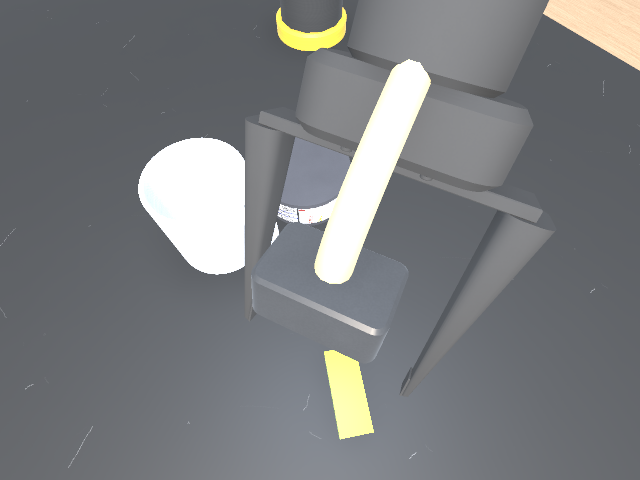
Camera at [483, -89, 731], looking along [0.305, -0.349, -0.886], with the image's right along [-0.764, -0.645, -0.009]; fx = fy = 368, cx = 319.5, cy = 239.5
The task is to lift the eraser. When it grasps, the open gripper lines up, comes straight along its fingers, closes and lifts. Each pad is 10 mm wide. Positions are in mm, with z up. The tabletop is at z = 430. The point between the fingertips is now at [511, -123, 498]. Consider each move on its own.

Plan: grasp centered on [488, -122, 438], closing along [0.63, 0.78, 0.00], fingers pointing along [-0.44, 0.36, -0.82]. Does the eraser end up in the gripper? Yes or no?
Yes

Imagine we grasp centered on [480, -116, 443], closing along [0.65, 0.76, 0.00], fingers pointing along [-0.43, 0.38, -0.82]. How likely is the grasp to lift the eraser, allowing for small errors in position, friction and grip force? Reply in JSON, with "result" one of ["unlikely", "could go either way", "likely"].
{"result": "could go either way"}

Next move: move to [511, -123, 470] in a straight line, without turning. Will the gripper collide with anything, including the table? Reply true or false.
false

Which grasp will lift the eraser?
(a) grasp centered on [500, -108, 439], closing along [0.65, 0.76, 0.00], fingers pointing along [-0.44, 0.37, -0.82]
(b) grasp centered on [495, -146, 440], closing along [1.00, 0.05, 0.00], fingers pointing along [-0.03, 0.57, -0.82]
(a)

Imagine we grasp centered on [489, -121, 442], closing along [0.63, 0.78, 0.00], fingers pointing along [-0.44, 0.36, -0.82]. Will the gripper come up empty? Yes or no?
No

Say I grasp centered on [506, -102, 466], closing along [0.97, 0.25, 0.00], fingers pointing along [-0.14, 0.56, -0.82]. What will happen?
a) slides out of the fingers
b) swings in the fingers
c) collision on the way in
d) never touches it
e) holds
d

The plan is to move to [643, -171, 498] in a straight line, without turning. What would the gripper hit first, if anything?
The mug

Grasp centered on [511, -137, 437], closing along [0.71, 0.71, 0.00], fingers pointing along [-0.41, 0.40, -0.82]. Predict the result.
It's held firmly, and lifts cleanly.

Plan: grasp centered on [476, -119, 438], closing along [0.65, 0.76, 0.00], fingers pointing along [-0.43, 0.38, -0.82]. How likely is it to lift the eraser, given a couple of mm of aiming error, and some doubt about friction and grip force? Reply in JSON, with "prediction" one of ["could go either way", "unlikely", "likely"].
{"prediction": "likely"}

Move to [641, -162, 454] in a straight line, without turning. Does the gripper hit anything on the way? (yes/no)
yes
